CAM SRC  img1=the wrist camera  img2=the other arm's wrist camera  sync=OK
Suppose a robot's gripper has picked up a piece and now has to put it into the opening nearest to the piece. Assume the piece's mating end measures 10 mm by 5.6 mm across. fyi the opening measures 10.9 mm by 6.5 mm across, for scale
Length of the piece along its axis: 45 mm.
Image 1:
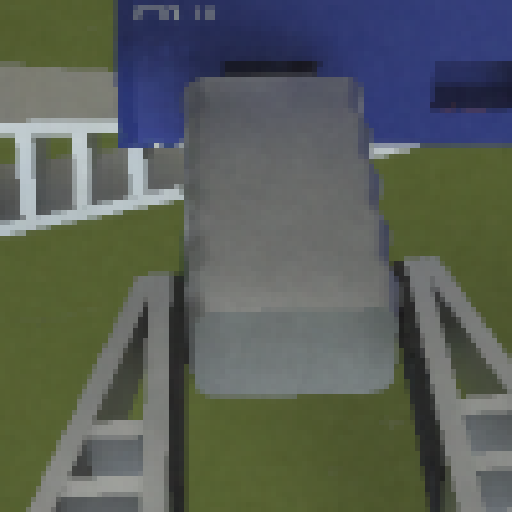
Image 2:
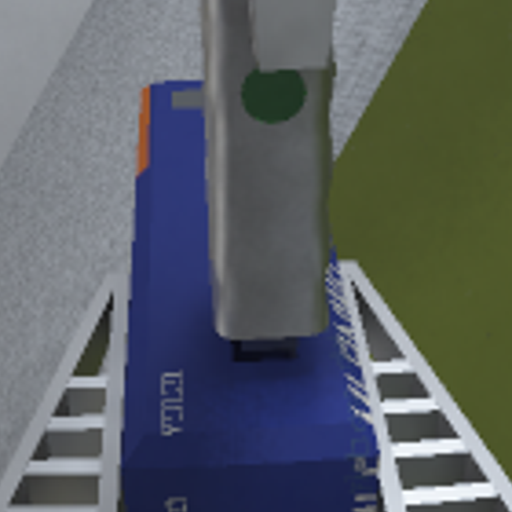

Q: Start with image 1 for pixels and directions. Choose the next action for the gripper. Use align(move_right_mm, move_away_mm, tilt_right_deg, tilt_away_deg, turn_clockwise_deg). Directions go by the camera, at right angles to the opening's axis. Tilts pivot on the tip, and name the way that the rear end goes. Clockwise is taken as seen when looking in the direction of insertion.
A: align(0.0, -0.4, 0, 0, 1)

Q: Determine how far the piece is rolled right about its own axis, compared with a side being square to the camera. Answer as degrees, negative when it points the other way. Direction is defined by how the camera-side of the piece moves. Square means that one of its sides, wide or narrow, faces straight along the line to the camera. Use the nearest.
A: 5

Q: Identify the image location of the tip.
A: [270, 93]

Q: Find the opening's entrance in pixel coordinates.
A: [269, 86]

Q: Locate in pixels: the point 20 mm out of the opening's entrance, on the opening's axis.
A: [279, 186]

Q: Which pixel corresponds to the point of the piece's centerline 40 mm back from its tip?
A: [292, 319]

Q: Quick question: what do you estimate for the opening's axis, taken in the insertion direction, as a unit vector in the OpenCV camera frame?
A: [-0.02, -0.48, 0.88]

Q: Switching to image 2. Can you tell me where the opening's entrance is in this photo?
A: [261, 327]

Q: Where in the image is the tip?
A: [265, 321]

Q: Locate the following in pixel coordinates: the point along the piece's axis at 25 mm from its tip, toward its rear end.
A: [263, 104]

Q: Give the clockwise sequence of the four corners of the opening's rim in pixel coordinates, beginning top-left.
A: [227, 298], [288, 294], [298, 359], [232, 362]

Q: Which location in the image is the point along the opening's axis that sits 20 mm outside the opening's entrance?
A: [259, 159]

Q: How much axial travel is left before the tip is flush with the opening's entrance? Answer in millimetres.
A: 0.8 mm

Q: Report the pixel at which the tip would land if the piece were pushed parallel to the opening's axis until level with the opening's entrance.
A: [265, 327]

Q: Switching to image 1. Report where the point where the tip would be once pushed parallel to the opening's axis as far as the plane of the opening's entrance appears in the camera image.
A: [270, 89]
